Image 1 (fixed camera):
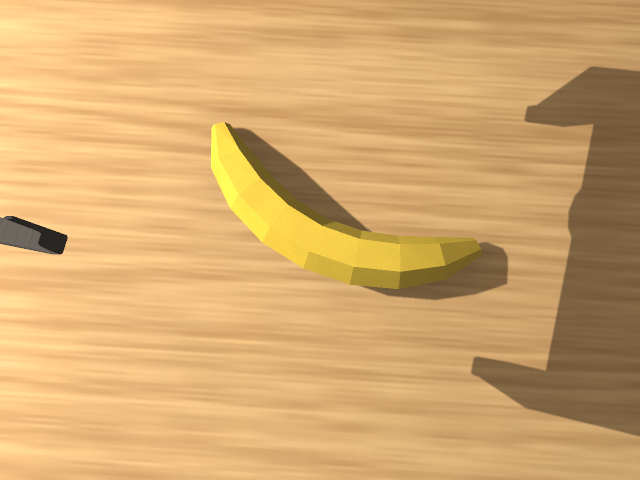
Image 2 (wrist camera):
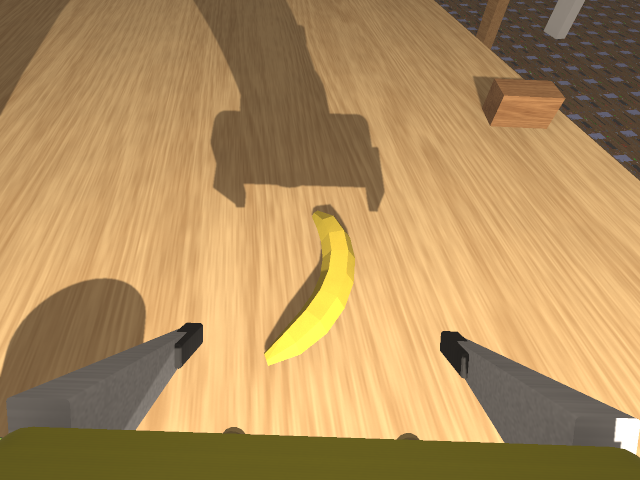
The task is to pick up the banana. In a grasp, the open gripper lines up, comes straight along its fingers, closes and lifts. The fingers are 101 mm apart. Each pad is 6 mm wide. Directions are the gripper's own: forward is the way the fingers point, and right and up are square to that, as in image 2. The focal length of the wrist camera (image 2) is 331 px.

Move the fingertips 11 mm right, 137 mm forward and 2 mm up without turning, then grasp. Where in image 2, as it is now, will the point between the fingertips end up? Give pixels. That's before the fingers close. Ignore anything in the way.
(335, 270)

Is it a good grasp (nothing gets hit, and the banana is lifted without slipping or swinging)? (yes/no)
yes

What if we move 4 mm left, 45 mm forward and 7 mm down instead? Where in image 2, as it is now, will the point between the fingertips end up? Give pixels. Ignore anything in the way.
(314, 317)

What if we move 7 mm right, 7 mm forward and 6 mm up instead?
(337, 319)

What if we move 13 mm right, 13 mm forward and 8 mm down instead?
(348, 342)

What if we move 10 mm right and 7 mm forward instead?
(342, 331)

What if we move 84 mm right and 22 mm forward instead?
(491, 325)

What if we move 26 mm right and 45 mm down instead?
(377, 438)

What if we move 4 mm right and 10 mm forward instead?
(330, 328)
